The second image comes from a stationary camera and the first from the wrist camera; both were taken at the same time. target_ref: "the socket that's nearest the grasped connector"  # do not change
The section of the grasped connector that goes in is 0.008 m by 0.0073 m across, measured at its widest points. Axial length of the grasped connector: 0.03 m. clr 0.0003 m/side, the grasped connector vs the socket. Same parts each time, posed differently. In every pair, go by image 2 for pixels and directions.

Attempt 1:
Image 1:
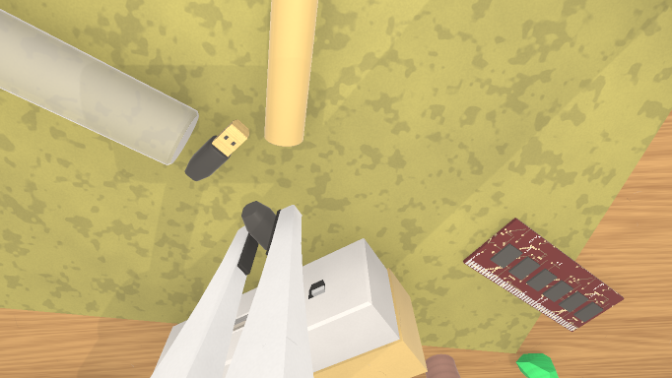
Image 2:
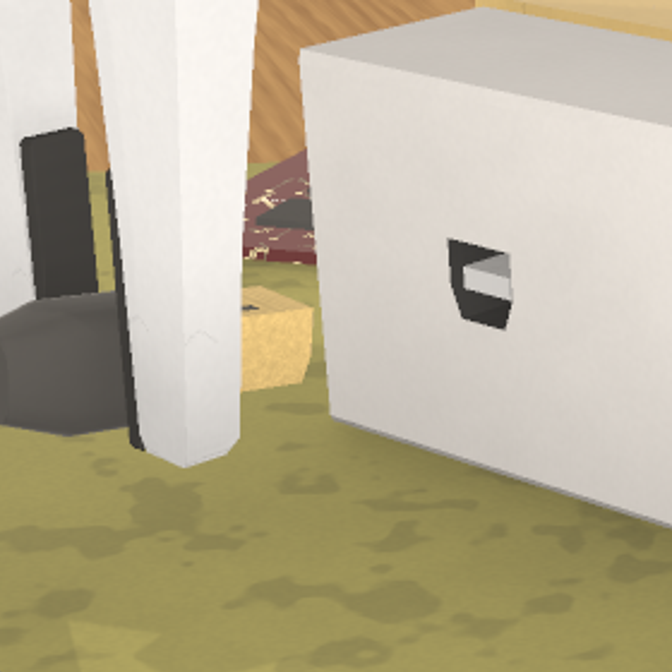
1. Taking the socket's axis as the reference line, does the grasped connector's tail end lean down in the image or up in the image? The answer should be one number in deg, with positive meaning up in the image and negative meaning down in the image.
8.0
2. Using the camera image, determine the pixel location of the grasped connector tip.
(287, 335)

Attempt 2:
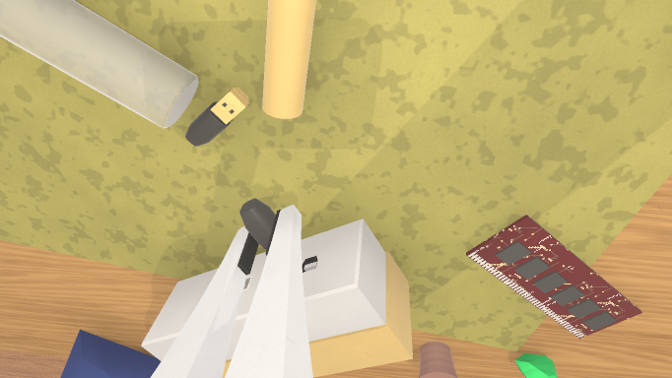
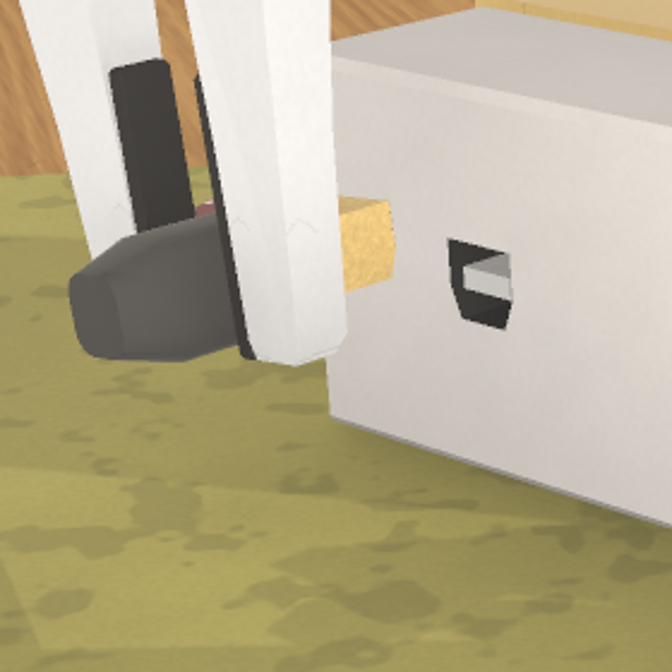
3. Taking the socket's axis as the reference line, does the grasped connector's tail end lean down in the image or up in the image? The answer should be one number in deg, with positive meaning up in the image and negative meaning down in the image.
0.0
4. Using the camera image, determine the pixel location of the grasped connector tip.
(367, 236)

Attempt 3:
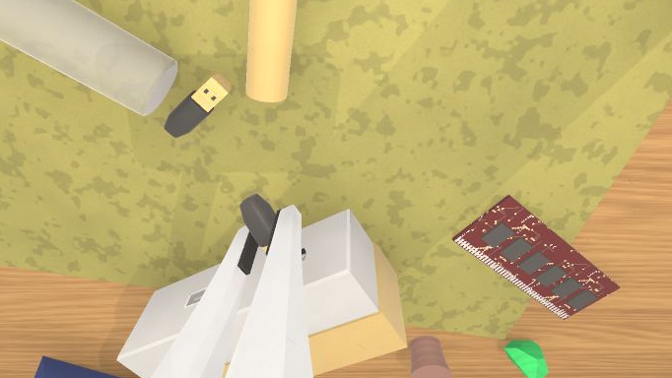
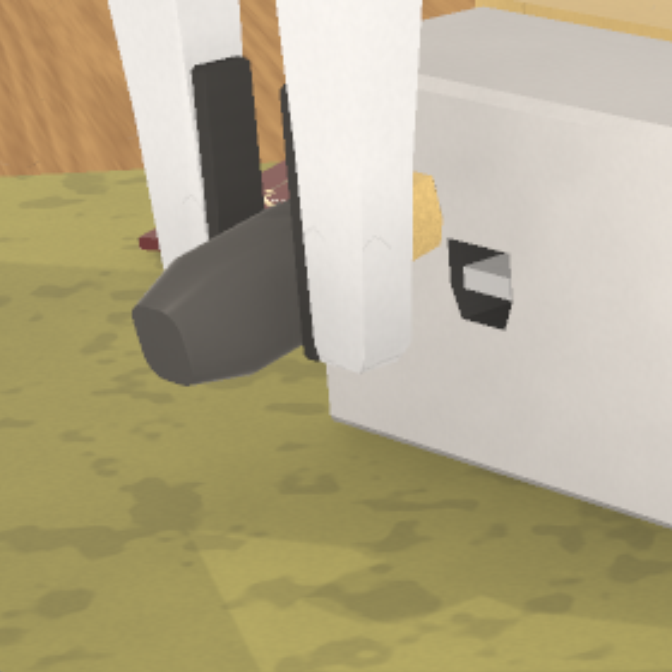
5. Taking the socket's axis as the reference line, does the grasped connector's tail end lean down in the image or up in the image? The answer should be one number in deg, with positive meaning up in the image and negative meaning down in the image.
-10.8
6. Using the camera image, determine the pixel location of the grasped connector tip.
(413, 203)

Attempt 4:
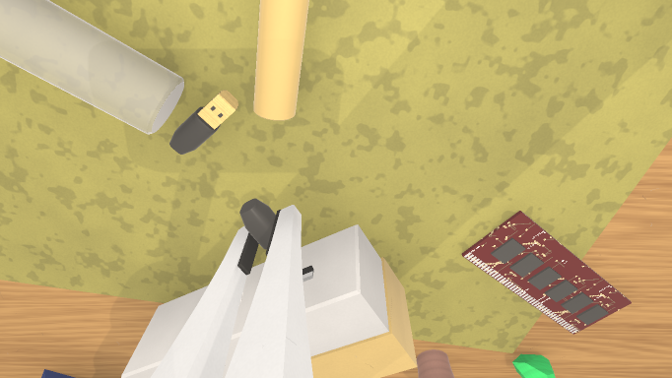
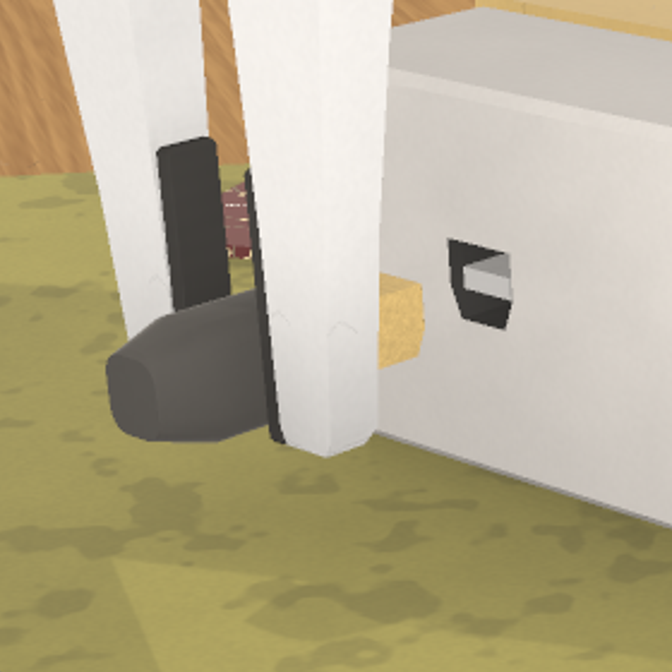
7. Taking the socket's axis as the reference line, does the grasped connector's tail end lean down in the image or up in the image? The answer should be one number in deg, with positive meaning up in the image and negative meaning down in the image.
0.0
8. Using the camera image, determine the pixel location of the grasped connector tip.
(396, 312)

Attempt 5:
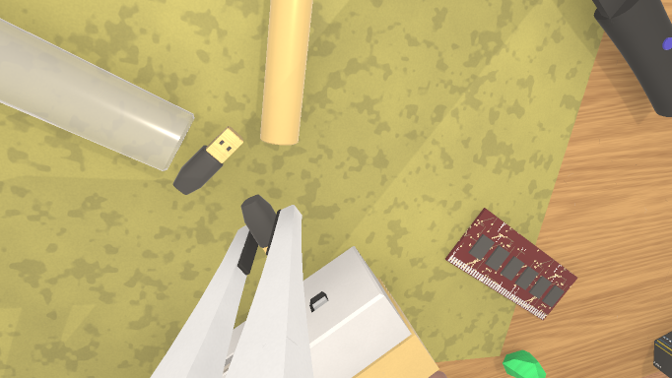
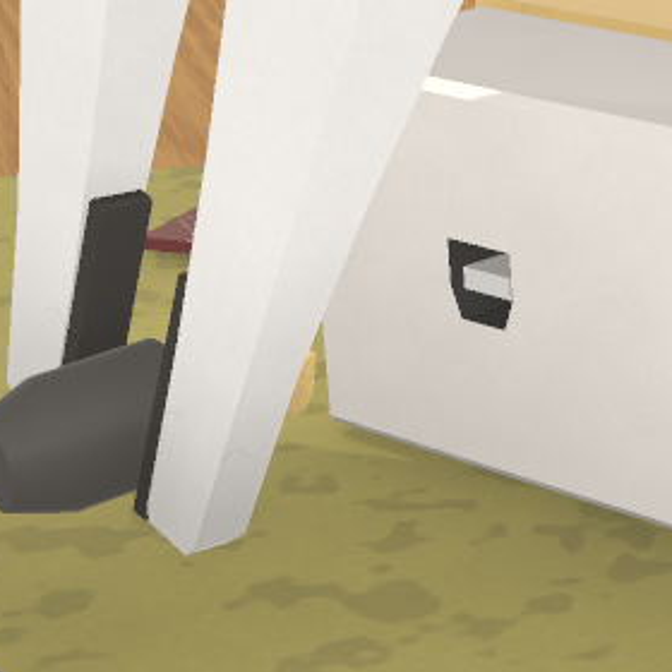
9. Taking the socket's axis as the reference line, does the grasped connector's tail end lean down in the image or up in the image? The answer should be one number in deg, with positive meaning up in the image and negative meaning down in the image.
-0.9
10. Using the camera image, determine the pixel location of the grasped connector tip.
(290, 362)

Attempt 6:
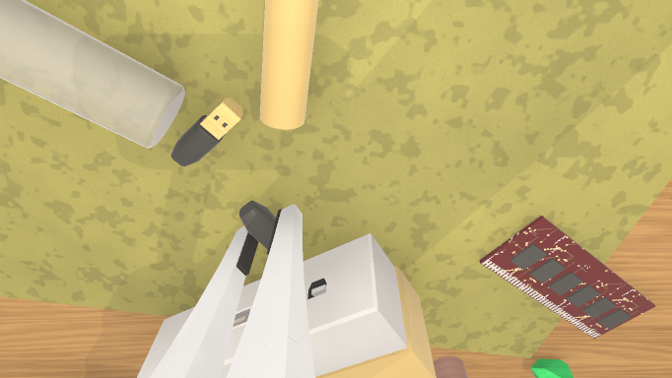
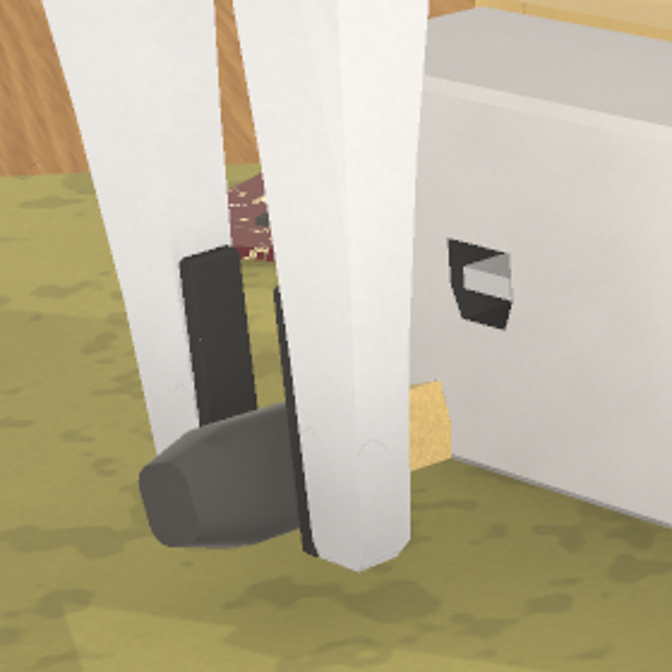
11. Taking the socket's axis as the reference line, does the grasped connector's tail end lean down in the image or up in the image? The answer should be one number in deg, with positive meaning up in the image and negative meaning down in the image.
1.4
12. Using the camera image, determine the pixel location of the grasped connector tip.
(423, 421)
